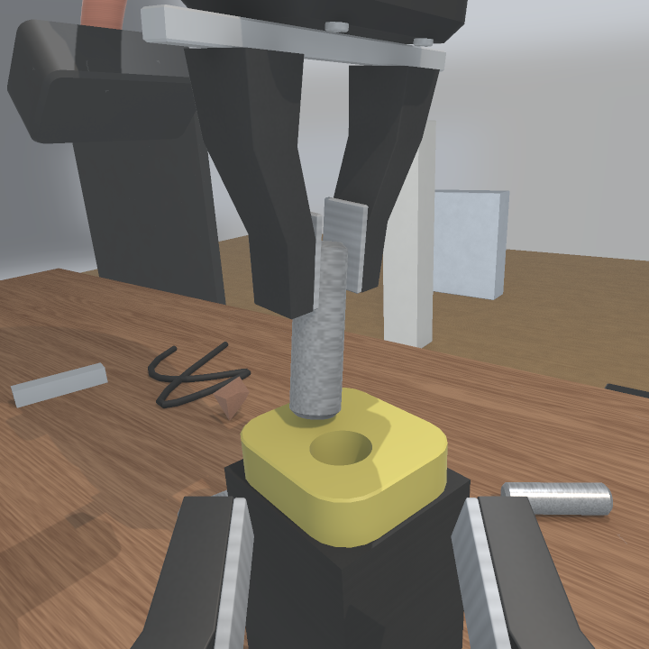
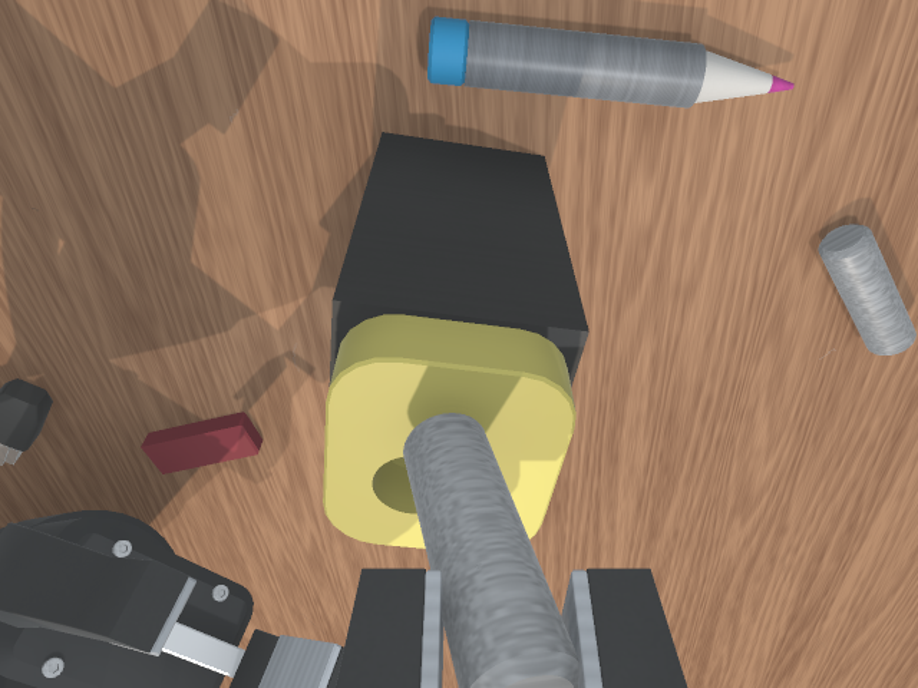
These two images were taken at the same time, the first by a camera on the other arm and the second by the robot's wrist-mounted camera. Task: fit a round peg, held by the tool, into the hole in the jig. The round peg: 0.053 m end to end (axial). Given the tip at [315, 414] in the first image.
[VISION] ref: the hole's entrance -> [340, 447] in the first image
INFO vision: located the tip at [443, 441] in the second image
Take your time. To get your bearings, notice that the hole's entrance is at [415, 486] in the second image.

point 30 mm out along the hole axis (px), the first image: [336, 350]
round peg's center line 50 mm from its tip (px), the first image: [321, 252]
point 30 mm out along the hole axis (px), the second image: [404, 618]
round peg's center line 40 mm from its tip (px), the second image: [500, 616]
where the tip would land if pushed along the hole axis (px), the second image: [443, 431]
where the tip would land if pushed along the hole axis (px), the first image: [315, 421]
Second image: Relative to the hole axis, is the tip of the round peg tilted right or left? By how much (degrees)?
left, 13°
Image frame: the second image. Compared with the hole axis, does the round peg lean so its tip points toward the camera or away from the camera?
away
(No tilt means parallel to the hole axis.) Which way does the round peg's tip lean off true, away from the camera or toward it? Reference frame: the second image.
Away
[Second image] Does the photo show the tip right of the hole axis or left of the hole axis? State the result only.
right
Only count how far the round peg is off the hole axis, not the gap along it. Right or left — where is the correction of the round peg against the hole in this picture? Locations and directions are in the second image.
Left
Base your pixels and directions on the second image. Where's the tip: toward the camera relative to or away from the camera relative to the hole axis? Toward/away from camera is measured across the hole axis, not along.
toward
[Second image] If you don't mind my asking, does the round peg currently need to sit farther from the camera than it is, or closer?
farther
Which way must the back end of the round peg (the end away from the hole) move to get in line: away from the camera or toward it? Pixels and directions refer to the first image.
Toward it
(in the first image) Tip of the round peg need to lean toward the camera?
No
